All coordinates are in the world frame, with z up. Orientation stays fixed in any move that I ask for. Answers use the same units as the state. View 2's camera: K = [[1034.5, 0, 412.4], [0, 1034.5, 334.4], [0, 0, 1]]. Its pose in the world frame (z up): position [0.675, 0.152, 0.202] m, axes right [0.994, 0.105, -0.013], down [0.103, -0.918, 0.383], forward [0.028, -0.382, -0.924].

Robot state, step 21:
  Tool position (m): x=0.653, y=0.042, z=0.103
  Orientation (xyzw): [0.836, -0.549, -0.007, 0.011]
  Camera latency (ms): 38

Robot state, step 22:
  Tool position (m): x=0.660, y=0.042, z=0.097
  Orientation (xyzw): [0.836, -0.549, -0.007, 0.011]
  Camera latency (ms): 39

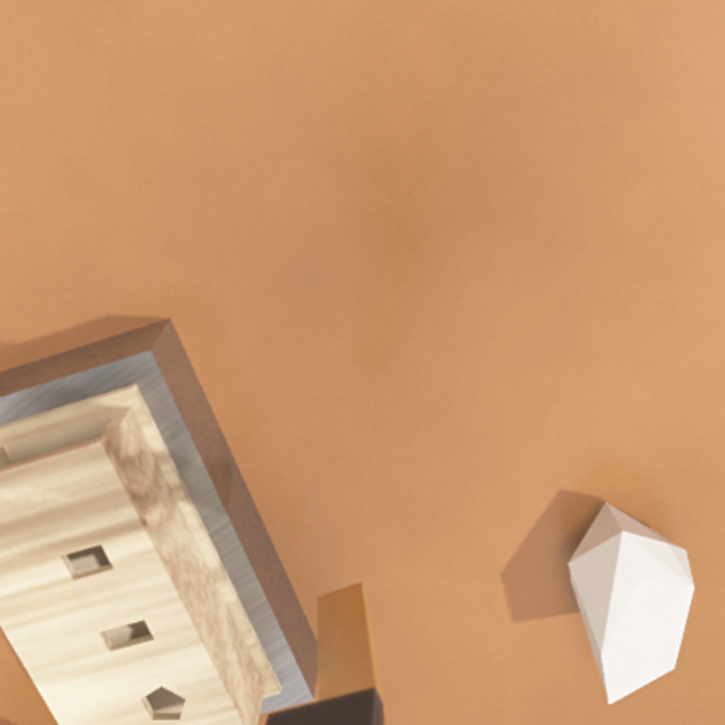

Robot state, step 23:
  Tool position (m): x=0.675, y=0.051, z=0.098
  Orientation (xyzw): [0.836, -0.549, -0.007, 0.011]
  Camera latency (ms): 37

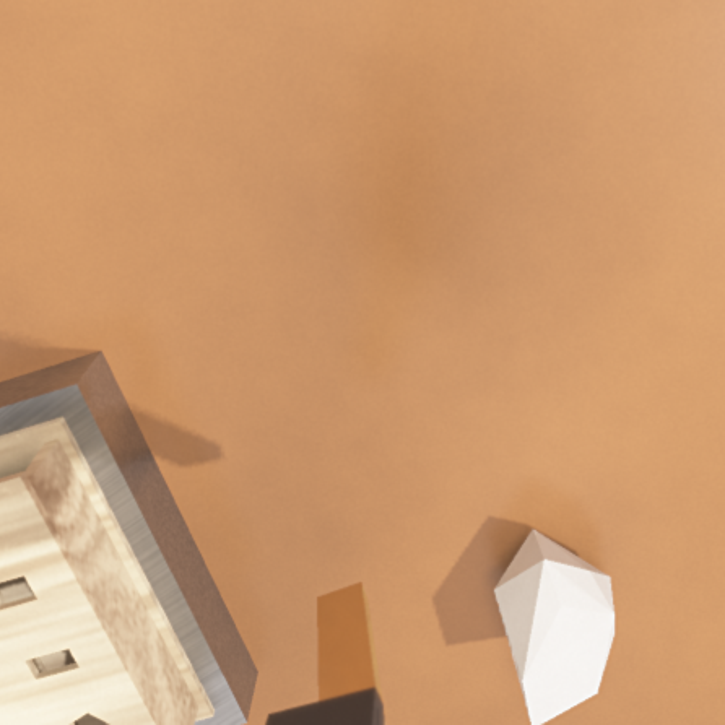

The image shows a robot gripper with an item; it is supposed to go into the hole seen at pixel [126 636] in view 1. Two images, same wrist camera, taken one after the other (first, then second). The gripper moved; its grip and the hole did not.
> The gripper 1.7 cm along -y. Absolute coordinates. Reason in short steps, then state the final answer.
Now at x=0.675, y=0.051, z=0.098
Move by x=0.000, y=-0.017, z=0.000
x: 0.675 + 0.000 = 0.675
y: 0.051 - 0.017 = 0.034
z: 0.098 + 0.000 = 0.098
=> x=0.675, y=0.034, z=0.098
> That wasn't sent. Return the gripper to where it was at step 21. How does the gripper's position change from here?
x=-0.022, y=-0.009, z=0.005
